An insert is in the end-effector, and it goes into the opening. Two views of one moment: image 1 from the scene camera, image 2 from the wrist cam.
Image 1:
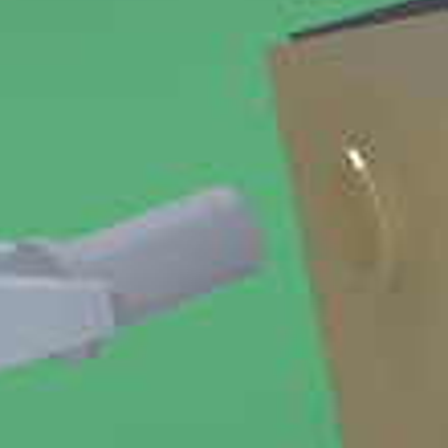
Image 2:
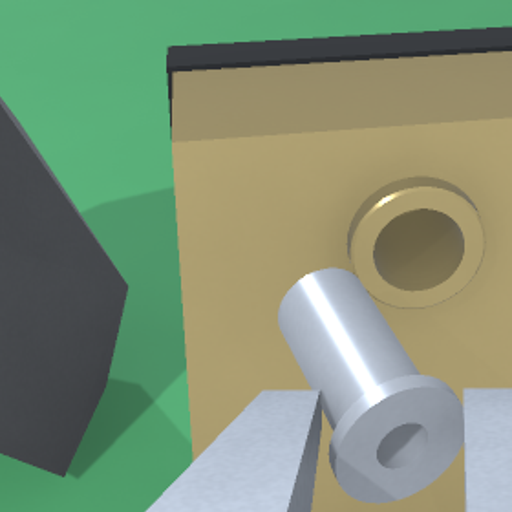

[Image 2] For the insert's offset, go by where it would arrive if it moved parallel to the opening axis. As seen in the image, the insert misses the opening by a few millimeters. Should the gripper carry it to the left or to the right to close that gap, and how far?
To the right, 13.8 mm
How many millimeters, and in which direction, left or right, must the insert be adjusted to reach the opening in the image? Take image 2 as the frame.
13.8 mm, right
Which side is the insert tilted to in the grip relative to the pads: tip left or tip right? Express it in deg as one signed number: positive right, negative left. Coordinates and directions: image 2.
-25
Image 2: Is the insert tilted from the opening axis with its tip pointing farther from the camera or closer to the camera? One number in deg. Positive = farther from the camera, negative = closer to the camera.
-9
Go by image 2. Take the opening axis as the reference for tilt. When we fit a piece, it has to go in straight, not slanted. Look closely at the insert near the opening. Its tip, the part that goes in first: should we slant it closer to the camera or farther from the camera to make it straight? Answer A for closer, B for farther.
B
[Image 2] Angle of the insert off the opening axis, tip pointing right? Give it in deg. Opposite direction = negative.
-12
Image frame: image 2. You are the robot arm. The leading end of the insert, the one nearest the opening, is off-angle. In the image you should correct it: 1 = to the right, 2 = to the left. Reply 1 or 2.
1
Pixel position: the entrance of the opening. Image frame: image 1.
[354, 220]
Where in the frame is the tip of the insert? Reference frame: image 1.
[234, 230]
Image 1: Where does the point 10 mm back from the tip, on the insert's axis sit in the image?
[162, 259]
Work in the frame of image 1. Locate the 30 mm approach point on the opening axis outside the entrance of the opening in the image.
[100, 278]
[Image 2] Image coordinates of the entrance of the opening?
[419, 250]
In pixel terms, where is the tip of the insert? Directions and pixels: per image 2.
[321, 307]
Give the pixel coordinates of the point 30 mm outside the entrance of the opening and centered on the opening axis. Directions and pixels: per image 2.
[468, 387]
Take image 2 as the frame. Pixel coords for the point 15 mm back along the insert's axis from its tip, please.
[367, 384]
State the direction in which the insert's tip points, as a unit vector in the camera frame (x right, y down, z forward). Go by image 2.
[-0.42, -0.39, 0.82]
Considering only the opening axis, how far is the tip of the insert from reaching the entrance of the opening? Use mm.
9.8 mm
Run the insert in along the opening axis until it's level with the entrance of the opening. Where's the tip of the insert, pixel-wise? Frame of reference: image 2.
[314, 266]
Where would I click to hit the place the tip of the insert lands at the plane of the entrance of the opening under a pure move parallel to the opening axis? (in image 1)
[314, 212]
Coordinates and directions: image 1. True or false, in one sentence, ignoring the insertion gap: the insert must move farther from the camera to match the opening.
False, it must not move farther from the camera.
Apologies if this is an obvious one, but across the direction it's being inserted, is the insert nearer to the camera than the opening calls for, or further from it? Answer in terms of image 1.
further
